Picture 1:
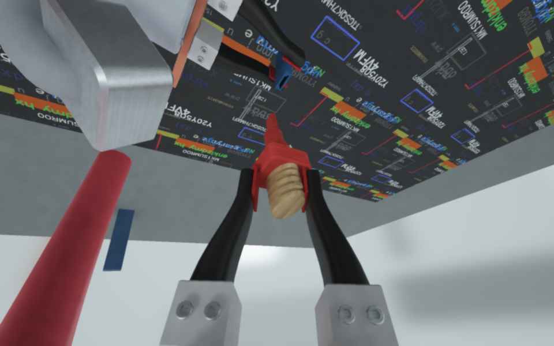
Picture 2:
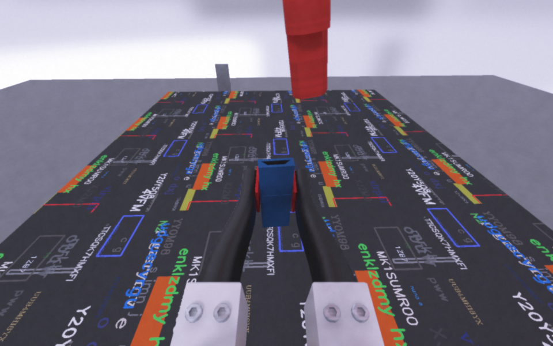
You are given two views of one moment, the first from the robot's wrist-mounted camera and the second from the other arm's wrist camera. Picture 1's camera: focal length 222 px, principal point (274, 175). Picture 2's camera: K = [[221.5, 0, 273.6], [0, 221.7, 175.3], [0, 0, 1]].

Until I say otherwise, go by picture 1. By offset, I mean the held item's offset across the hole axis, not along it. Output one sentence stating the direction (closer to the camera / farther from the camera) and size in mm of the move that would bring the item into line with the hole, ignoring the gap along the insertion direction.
Move it 7 mm closer to the camera.

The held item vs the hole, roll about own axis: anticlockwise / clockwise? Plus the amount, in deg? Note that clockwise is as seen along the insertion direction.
Anticlockwise, 1 degree

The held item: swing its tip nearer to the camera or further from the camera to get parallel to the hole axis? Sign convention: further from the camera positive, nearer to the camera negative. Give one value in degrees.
-4

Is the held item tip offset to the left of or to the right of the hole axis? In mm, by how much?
Left, 9 mm

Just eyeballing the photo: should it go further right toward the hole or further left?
It should go further right.

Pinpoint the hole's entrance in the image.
(283, 81)

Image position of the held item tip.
(269, 117)

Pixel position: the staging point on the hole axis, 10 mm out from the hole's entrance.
(283, 89)

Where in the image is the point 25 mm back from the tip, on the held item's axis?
(274, 142)

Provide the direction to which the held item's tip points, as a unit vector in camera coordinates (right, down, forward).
[-0.14, -0.77, 0.62]

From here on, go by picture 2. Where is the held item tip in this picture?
(310, 96)

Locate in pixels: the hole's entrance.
(276, 162)

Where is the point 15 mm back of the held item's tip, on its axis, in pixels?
(308, 44)

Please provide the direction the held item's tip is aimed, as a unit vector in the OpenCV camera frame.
[0.15, 0.74, 0.65]

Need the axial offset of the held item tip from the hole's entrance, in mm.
33 mm

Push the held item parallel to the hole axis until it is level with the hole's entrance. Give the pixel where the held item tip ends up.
(301, 168)

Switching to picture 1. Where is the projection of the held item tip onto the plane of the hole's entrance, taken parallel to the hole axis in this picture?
(271, 89)
